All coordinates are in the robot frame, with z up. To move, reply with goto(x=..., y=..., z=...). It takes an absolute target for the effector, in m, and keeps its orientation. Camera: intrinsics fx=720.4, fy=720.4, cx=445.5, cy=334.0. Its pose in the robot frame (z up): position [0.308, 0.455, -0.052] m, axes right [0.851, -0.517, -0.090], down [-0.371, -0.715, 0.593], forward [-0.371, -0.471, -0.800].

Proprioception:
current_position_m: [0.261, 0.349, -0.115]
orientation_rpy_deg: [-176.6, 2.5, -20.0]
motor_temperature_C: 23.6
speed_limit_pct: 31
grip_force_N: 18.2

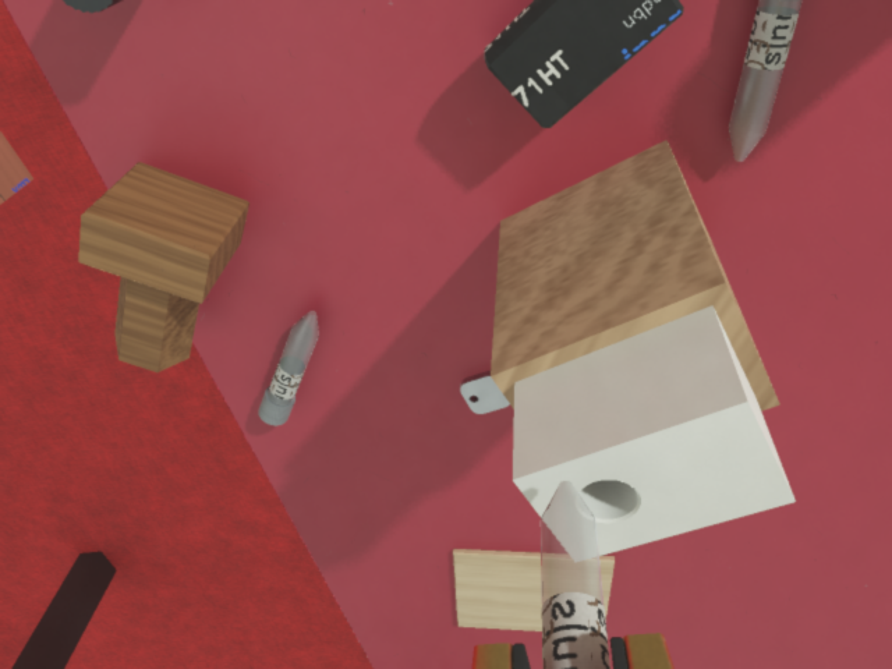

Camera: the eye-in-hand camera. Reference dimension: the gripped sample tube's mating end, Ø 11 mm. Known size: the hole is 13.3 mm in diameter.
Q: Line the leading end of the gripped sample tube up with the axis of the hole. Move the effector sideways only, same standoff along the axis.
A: goto(x=0.265, y=0.335, z=-0.115)
